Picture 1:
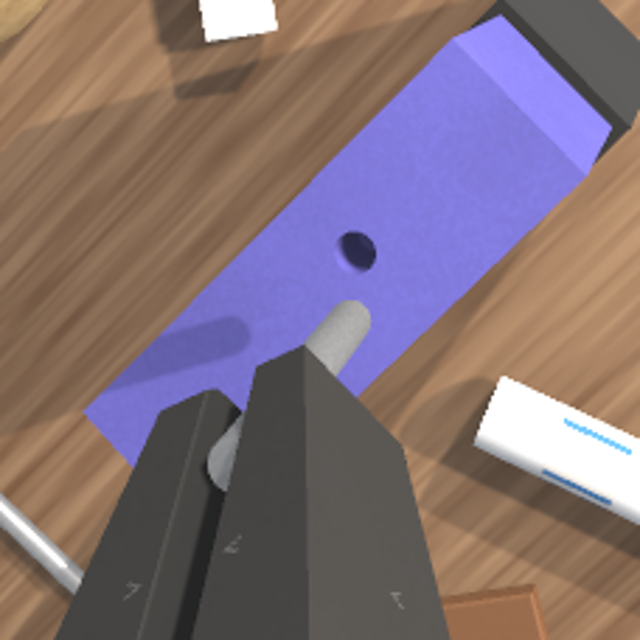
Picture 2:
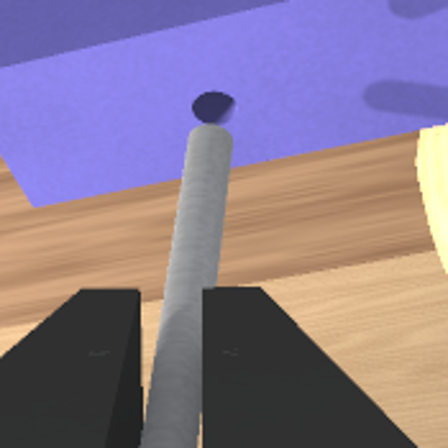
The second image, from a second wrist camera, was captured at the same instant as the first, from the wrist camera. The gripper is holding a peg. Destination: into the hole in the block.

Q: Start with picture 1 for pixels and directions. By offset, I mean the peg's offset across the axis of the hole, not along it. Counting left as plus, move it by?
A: 2.5 mm
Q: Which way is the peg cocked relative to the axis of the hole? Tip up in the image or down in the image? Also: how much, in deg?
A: 2° down
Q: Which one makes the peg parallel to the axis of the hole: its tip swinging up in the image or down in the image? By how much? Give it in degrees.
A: 2° up
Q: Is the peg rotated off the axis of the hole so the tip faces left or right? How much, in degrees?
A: 3° left
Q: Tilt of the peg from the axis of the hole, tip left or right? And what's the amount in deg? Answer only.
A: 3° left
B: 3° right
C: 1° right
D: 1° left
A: A
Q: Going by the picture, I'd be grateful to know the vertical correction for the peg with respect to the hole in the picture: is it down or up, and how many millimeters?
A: Up, 4.6 mm
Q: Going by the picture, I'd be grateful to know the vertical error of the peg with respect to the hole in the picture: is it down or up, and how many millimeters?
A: Down, 4.6 mm
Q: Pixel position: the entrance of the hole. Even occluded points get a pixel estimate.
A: (355, 252)
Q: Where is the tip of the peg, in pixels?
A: (350, 320)
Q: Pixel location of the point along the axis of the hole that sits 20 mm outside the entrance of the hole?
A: (300, 304)
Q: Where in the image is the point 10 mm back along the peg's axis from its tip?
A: (327, 349)
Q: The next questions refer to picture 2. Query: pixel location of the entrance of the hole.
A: (214, 108)
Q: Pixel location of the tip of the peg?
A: (210, 140)
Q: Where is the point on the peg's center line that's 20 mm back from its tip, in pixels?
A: (189, 294)
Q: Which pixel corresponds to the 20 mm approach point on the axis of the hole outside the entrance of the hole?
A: (208, 245)
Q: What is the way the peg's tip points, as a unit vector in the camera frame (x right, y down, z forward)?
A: [0.10, -0.69, 0.72]
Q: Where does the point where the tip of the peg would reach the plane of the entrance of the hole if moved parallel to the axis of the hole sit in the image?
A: (213, 72)
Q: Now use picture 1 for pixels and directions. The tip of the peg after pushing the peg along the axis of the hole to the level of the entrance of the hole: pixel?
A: (376, 292)
